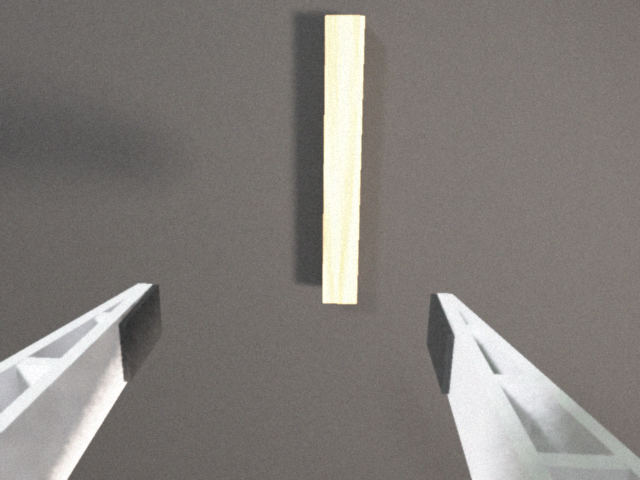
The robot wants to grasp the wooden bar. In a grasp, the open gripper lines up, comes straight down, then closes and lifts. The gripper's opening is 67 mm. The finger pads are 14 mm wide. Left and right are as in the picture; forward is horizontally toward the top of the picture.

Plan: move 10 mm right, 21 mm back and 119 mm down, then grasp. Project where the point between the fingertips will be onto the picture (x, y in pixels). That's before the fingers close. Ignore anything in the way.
(337, 249)

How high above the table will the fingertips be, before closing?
23 mm

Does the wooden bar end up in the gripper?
No
